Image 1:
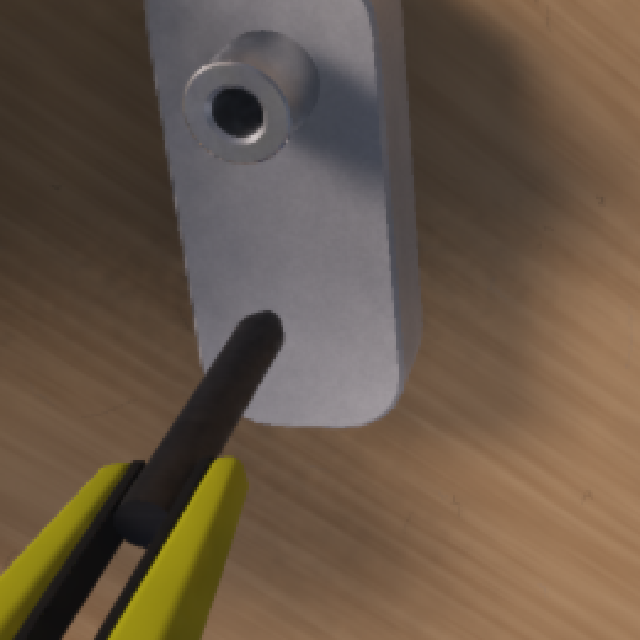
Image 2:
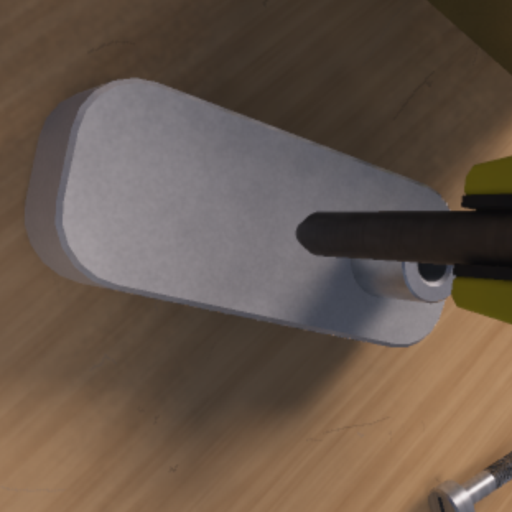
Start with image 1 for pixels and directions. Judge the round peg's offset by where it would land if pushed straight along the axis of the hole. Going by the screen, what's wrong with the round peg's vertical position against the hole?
It's low
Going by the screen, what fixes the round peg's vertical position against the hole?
Bring it higher
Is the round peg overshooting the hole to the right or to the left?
right
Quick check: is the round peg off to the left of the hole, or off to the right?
It's off to the right.
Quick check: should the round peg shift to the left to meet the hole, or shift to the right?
It should shift to the left.
